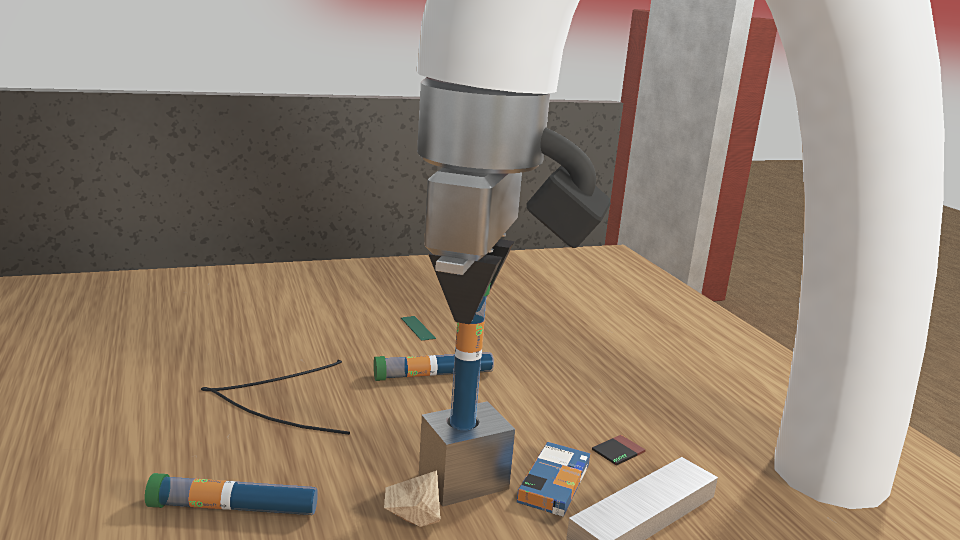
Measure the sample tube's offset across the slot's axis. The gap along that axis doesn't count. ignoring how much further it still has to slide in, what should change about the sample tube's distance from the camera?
make it farther
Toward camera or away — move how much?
5 mm away from the camera.
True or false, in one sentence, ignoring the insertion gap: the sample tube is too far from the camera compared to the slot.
False, it is not too far from the camera.
